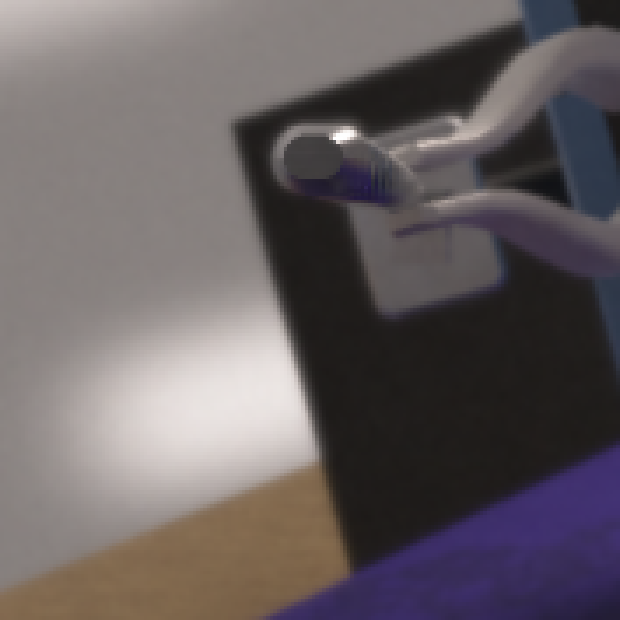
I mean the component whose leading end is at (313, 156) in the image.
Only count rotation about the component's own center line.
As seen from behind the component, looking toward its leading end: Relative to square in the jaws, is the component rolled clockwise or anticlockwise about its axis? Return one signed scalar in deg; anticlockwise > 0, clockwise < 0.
16
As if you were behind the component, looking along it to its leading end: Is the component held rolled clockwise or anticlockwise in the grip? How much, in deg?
Anticlockwise, 16°
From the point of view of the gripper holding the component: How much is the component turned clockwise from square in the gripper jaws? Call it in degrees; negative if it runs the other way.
-16
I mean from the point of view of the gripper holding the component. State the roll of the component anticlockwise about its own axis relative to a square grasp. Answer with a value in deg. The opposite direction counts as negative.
16
